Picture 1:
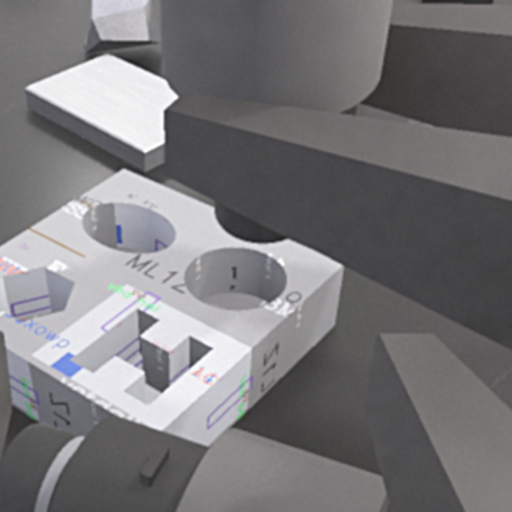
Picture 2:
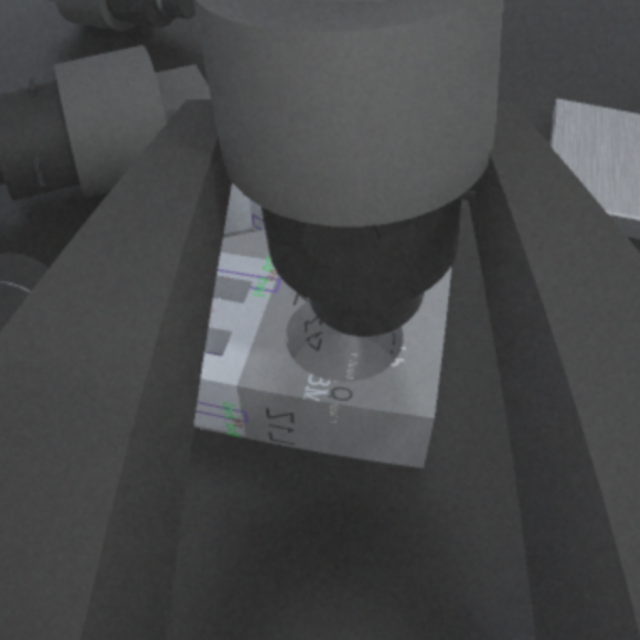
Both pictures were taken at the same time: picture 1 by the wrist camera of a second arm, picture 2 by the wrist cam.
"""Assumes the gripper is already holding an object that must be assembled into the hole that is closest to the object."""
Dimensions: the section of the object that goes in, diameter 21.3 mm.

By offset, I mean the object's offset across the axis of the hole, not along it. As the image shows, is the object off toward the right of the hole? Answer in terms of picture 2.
Yes

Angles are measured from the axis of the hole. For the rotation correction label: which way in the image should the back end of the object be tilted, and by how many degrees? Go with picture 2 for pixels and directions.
Right, 4°

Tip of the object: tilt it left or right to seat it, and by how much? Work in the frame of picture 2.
Left by 4°

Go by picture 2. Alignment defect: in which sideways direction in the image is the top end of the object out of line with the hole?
Left

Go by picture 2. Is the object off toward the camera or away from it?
toward
